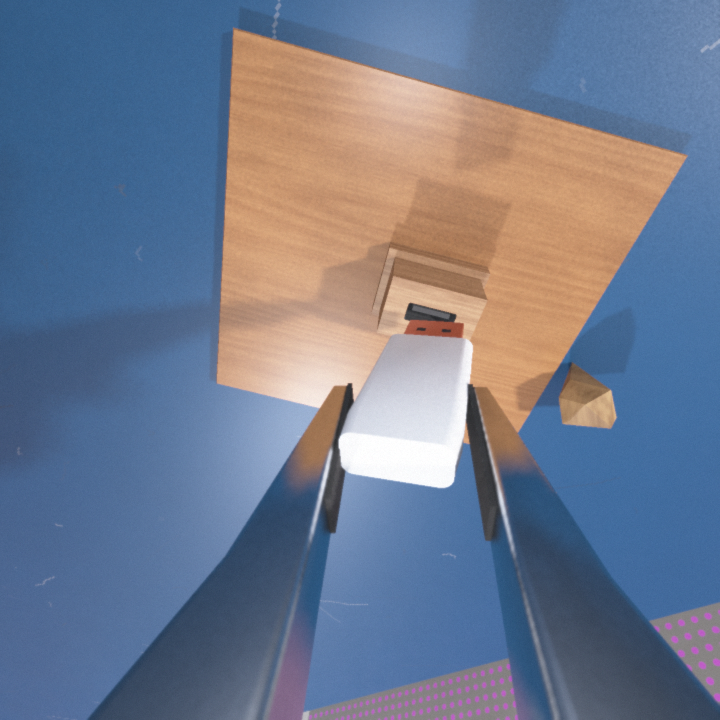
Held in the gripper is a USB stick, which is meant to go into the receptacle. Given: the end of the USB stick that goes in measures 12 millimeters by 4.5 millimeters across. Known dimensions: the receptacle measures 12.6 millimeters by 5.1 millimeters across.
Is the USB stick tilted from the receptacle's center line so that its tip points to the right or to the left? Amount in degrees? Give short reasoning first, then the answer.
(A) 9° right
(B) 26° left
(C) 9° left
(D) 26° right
Tip at x=436, y=330
30 mm back along its center line: x=415, y=395
If it were straight, that would be at x=445, y=418
The difference has a component of 27.2 px to the left
At about 6.07 px/mm, that's 27.2 / 6.07 = 4.5 mm
Its tail end leans asin(4.5 / 30) = 9° that way, so its tip points to the right
Answer: A
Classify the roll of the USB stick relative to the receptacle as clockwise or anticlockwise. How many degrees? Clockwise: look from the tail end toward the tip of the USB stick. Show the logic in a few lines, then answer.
Across its tip, its midline runs from x=409, y=328 to x=463, y=332
Matched to the receptacle, that would run from x=411, y=321 to x=461, y=339
So it's rolled about 17° anticlockwise
Answer: 17° anticlockwise
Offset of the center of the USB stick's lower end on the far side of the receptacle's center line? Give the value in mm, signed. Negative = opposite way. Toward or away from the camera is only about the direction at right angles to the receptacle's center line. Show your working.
Tip at x=436, y=330, receptacle at x=430, y=316
Gap along the axis ≈ 11.8 mm
Pushed straight in, it lands at x=433, y=306
Its miss has a component of 9.8 px nearer to the camera
Scale that way ≈ 3.56 px/mm
Offset = 9.8 / 3.56 = 2.8 mm
Answer: -2.8
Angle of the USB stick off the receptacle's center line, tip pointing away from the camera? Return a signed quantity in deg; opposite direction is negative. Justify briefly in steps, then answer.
Tip at x=436, y=330
30 mm back along its center line: x=415, y=395
If it were straight, that would be at x=445, y=418
The difference has a component of 22.7 px nearer to the camera
At about 4.64 px/mm, that's 22.7 / 4.64 = 4.9 mm
Its tail end leans asin(4.9 / 30) = 9° that way, so its tip points further from the camera
Answer: 9
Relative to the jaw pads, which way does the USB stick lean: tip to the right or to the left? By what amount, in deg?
10° right
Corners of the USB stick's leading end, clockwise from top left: x=410, y=319, x=464, y=322, x=462, y=341, x=409, y=337
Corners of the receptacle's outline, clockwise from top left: x=409, y=302, x=457, y=314, x=450, y=331, x=403, y=319
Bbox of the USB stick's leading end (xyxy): [409, 319, 464, 341]
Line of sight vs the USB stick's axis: 22°
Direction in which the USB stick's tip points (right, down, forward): [0.27, -0.42, 0.87]
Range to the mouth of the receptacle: 11.0 cm
